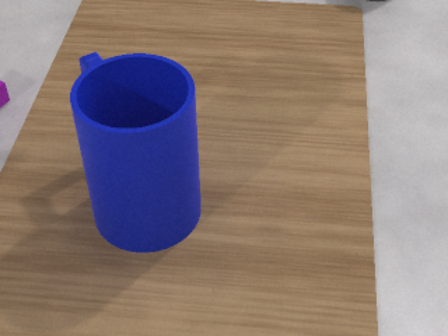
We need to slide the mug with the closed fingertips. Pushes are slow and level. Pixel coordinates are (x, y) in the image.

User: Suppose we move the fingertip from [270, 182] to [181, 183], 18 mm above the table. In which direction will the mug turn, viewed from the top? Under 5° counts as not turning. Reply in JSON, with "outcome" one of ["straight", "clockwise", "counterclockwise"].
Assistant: {"outcome": "straight"}
